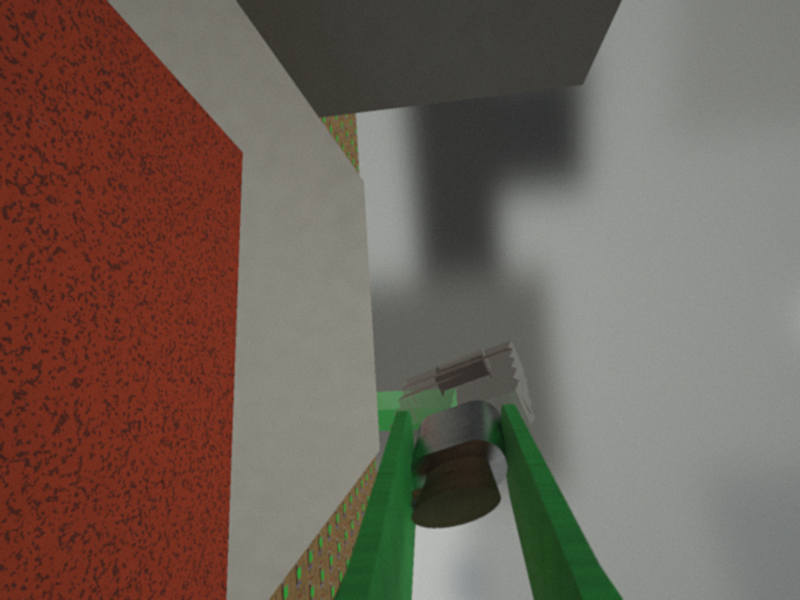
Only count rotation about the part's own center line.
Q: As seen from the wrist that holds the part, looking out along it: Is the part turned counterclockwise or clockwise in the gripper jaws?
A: counterclockwise
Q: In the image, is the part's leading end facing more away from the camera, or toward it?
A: away
